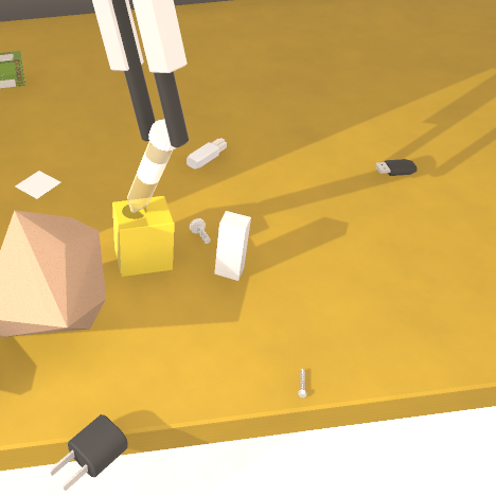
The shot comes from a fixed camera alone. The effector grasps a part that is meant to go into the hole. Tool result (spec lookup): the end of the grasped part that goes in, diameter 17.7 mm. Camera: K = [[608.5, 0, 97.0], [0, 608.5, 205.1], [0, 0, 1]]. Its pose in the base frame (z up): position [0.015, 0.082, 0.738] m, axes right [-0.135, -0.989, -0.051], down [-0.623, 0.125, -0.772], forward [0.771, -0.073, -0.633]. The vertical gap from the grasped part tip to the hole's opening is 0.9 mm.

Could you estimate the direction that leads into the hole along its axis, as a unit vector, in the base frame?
[0.00, 0.00, -1.00]
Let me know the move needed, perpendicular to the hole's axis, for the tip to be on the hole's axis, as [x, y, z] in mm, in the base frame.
[0.4, -0.9, 0.0]
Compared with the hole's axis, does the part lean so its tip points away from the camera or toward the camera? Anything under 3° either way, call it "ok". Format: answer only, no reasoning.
Away
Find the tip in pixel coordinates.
(133, 210)
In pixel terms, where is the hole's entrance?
(134, 211)
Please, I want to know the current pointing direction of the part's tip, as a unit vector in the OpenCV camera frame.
[-0.19, 0.56, 0.80]
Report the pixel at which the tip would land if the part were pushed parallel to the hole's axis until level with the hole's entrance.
(133, 211)
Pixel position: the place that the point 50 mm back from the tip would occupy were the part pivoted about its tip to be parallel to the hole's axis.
(132, 159)
